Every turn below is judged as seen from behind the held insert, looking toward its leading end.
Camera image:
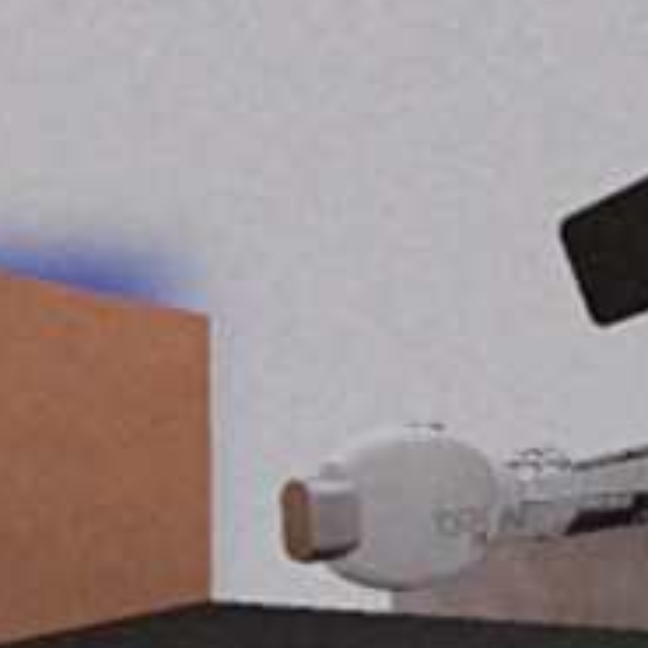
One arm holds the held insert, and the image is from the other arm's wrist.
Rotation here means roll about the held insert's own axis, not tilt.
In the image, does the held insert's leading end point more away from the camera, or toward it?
toward
